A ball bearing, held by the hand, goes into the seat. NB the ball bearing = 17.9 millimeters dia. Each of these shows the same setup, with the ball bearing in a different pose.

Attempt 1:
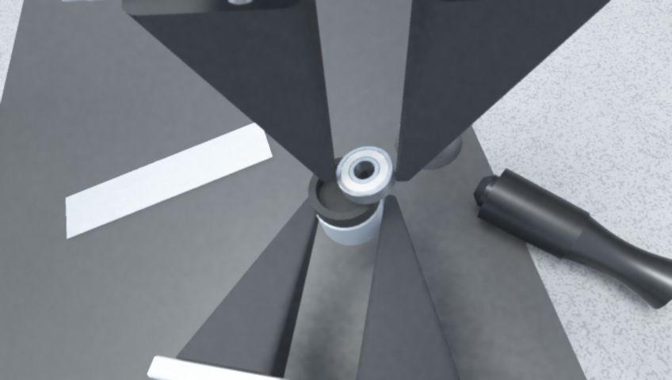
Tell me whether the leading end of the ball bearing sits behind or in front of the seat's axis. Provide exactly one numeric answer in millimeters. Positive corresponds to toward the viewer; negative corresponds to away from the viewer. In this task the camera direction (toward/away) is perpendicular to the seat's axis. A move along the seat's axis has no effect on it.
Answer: 2

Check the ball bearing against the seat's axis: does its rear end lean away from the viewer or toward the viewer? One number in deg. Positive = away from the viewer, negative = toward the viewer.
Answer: 2

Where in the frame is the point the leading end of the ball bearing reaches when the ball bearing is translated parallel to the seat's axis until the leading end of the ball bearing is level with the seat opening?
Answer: (369, 185)

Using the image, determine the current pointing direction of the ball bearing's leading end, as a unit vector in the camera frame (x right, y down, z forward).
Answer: [0.28, 0.48, 0.83]

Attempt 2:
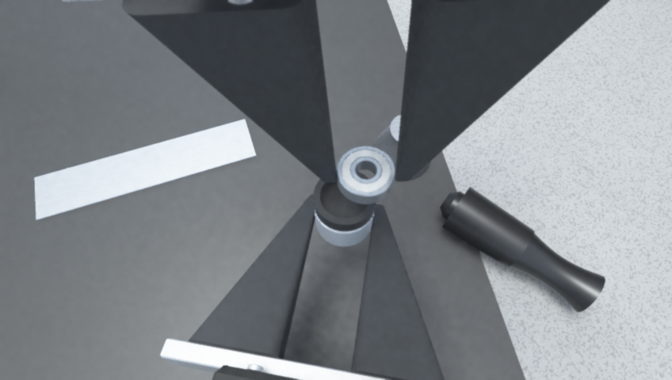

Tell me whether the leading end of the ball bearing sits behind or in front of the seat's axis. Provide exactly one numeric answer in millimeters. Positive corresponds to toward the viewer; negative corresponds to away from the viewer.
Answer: 6

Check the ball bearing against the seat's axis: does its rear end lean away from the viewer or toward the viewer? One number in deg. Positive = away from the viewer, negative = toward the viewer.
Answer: 0

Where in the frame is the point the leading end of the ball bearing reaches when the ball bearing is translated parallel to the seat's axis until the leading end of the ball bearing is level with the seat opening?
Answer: (361, 210)

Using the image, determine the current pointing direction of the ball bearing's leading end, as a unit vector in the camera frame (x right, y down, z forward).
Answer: [0.00, 0.48, 0.88]

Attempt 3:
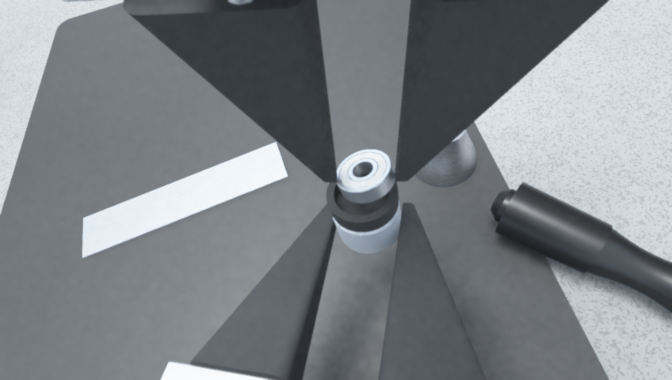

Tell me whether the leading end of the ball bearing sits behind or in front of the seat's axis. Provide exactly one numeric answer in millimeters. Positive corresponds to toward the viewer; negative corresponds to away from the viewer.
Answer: 1

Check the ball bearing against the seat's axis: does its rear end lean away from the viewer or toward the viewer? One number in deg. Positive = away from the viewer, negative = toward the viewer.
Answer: 9

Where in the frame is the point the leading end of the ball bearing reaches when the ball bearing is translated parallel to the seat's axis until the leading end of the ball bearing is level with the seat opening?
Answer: (369, 190)

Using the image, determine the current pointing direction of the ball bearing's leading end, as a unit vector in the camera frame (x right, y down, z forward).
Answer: [0.33, 0.64, 0.69]

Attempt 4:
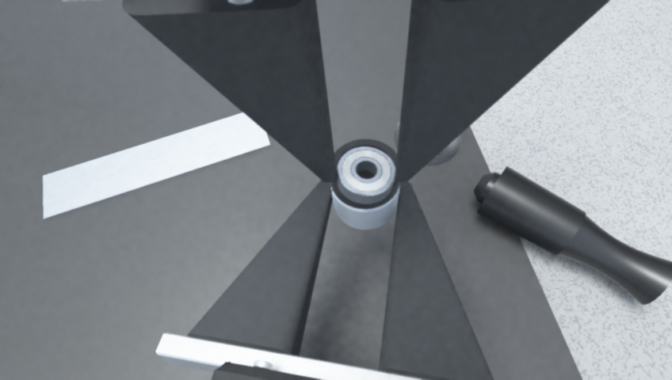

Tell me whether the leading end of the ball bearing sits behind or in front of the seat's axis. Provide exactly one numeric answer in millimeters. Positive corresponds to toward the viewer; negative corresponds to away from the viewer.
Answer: 5

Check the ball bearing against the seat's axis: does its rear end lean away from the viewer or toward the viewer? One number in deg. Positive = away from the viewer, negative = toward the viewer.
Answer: 0

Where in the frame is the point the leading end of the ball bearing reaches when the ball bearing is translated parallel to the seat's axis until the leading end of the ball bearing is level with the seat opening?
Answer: (364, 181)

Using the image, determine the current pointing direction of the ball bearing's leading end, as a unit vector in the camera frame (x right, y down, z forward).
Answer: [-0.04, 0.51, 0.86]

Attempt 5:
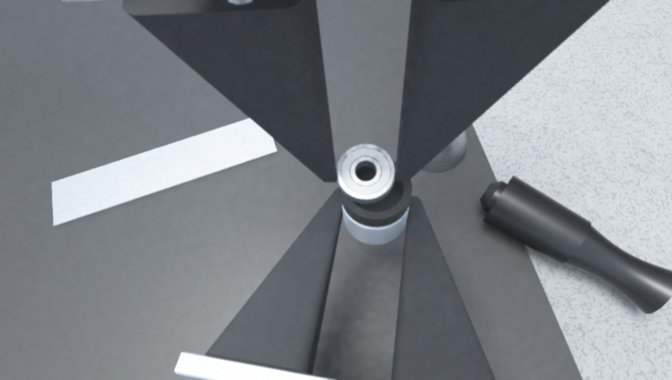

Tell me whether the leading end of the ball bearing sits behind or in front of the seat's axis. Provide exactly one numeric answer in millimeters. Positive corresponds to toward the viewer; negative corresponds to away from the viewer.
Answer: 0

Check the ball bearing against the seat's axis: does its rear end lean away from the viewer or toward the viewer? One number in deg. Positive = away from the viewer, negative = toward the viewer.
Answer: -13

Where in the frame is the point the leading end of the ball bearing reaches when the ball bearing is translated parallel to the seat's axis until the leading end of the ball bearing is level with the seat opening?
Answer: (366, 186)

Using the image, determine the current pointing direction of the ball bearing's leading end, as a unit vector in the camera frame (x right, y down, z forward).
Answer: [0.08, 0.27, 0.96]

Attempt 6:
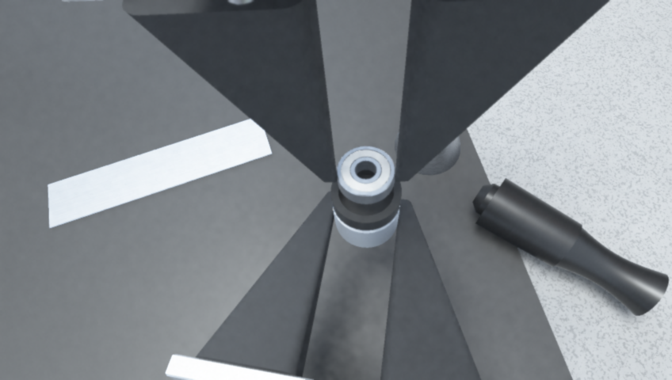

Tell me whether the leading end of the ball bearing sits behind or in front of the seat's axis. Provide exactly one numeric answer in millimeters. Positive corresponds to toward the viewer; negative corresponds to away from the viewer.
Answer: 0

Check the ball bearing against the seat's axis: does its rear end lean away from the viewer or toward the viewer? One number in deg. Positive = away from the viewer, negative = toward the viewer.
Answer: 0

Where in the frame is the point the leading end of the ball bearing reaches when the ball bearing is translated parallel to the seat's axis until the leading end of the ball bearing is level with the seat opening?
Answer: (366, 190)

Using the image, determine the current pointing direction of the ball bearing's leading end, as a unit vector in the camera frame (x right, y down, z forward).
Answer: [0.07, 0.48, 0.87]

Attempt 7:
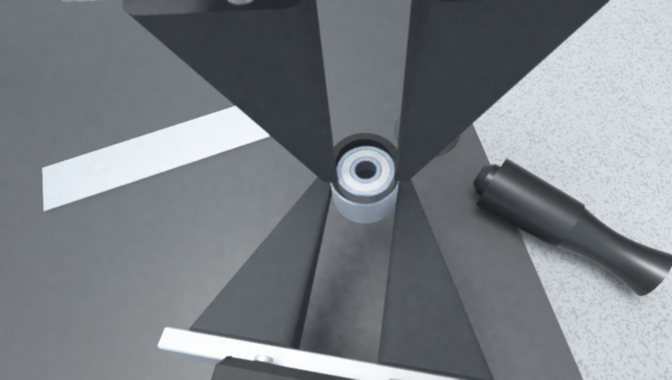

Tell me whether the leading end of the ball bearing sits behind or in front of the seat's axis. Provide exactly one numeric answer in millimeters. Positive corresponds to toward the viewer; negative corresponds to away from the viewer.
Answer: 6

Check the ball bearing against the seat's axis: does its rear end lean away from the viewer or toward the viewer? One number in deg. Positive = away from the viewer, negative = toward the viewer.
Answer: 1

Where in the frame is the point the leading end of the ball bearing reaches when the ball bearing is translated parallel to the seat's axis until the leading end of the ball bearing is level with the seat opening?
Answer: (366, 179)

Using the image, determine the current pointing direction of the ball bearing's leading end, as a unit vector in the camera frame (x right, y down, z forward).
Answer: [0.08, 0.49, 0.87]
